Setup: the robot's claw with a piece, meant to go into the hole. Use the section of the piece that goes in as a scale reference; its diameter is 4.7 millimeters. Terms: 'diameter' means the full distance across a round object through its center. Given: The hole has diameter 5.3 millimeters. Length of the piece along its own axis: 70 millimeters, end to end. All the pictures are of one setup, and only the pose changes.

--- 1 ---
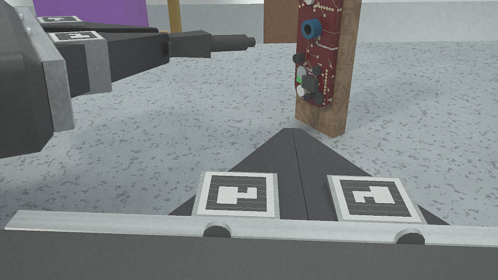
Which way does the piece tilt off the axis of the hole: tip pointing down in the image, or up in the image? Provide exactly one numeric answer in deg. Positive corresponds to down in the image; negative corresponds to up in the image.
9
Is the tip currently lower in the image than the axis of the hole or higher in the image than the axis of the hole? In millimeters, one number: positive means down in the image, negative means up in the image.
0
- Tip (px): x=253, y=42
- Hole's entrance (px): x=307, y=29
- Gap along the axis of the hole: 38 mm

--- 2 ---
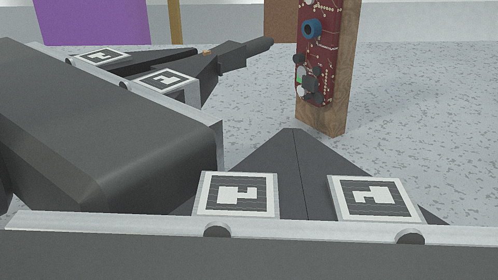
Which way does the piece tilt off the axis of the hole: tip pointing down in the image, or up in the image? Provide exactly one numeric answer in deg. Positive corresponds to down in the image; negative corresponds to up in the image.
-4
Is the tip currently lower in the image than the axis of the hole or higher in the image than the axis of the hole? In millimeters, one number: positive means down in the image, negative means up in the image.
1
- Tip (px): x=270, y=41
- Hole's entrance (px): x=307, y=29
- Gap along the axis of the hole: 25 mm

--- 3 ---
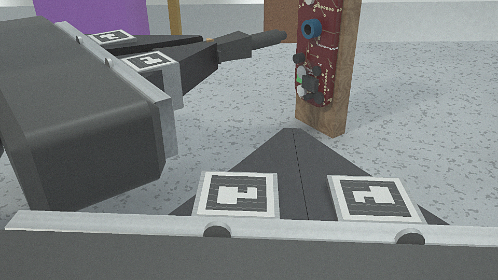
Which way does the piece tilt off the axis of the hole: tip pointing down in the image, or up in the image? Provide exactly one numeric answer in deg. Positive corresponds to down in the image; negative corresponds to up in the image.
0
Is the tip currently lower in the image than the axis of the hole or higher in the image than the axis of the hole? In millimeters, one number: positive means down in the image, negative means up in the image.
0
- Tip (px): x=284, y=34
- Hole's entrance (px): x=307, y=29
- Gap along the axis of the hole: 16 mm

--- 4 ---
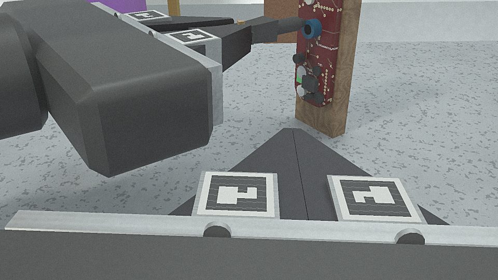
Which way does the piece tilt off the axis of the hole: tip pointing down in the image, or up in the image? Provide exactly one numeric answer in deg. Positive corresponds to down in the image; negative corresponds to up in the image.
1
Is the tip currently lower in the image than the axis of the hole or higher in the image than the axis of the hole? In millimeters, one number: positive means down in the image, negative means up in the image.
-4
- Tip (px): x=302, y=22
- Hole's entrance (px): x=307, y=29
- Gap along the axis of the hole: 0 mm

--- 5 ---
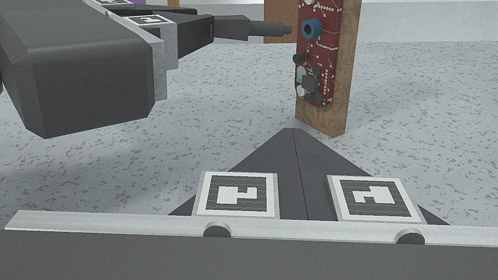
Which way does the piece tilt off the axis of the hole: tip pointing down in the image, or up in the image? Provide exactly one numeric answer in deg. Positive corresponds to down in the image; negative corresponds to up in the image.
13
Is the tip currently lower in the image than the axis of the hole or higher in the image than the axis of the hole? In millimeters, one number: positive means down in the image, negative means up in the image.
-2
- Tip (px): x=290, y=29
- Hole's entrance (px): x=307, y=29
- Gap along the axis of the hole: 11 mm

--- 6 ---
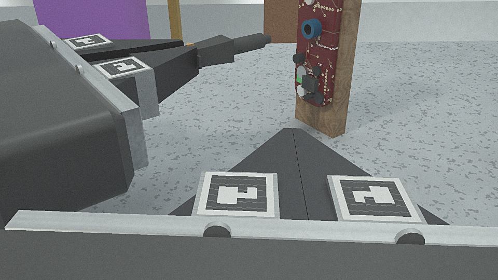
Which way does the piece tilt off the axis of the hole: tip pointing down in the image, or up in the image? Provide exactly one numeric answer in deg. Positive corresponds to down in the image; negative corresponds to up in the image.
0
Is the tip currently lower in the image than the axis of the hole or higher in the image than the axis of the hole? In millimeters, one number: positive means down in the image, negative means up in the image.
0
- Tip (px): x=268, y=38
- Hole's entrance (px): x=307, y=29
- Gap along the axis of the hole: 27 mm

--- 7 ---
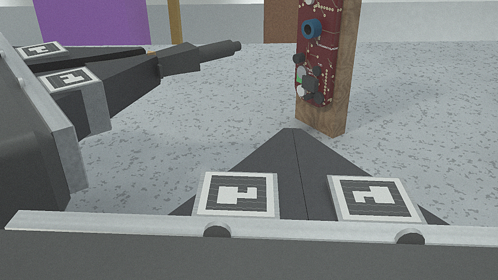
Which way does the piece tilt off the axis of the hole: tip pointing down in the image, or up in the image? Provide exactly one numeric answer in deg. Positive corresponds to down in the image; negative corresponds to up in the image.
0
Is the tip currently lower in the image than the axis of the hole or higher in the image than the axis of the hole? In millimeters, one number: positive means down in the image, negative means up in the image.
0
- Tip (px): x=238, y=45
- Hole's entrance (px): x=307, y=29
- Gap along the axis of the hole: 45 mm
